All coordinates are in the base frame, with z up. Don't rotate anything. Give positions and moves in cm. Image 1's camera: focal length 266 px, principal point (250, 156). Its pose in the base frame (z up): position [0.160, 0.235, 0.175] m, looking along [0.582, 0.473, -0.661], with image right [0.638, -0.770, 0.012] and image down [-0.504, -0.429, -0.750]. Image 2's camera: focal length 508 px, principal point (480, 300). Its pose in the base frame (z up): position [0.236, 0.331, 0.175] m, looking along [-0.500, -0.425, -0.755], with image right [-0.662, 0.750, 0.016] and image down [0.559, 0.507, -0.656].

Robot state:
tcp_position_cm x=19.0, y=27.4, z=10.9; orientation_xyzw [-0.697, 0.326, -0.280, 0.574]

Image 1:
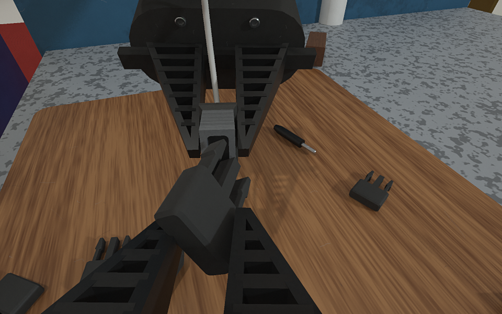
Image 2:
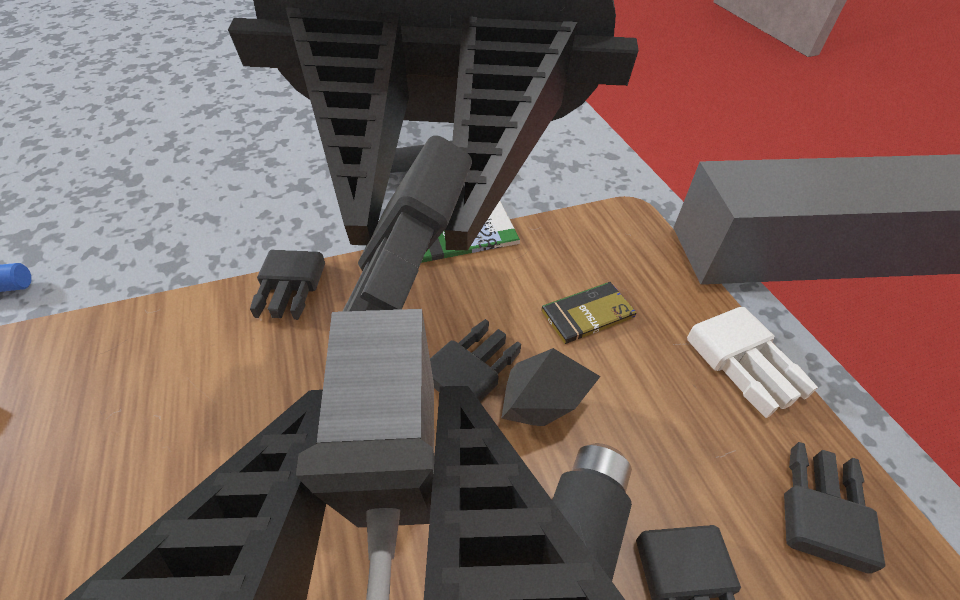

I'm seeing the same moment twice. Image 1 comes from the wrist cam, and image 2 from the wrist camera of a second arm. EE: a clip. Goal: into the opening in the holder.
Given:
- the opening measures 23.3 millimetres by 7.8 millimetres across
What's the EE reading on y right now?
27.4
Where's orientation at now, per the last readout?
[-0.697, 0.326, -0.280, 0.574]
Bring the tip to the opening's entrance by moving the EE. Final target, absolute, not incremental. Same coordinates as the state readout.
x=18.9, y=28.0, z=10.6
